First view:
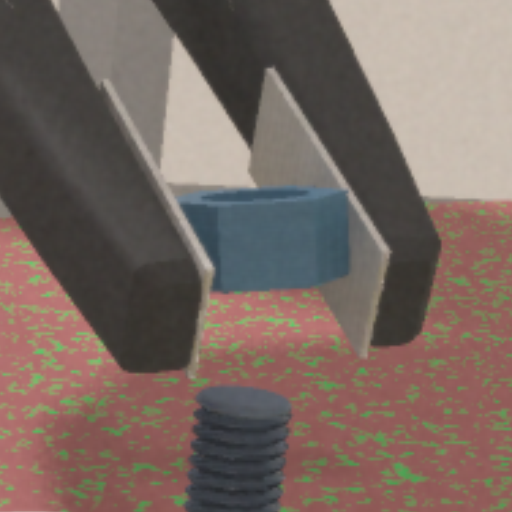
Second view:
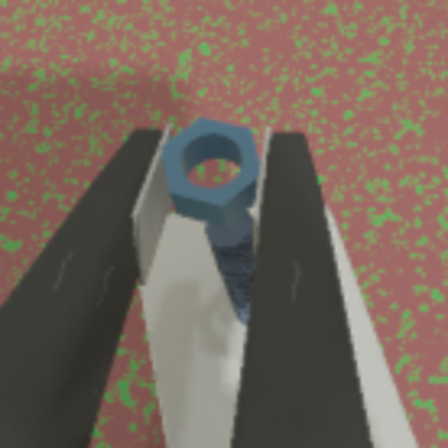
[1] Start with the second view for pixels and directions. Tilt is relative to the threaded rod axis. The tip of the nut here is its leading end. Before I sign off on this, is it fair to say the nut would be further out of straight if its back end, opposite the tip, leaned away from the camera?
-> No
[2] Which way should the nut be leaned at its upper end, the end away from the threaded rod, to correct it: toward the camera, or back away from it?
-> Back away from it
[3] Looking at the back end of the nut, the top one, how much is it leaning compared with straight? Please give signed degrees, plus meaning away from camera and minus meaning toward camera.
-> -10.5°
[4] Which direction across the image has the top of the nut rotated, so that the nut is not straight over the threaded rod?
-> Right
